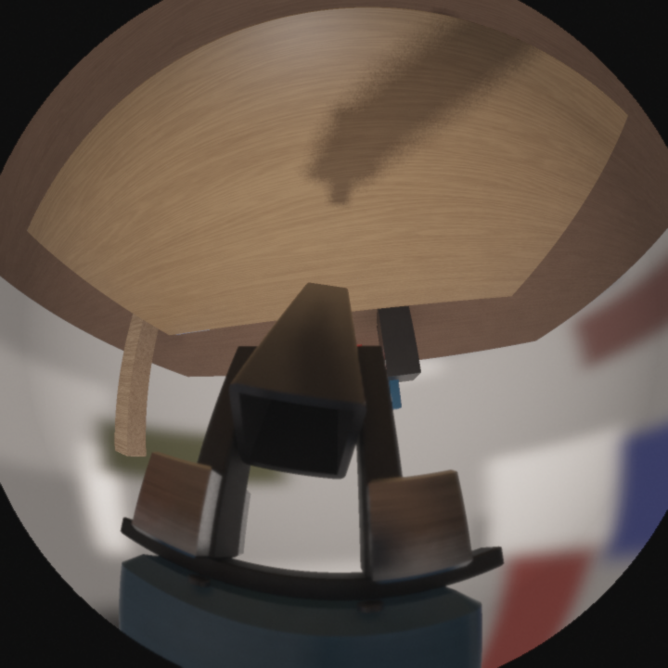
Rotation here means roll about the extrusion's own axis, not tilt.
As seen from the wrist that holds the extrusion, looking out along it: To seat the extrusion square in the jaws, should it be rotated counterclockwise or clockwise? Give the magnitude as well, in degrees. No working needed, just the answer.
Counterclockwise, 10°
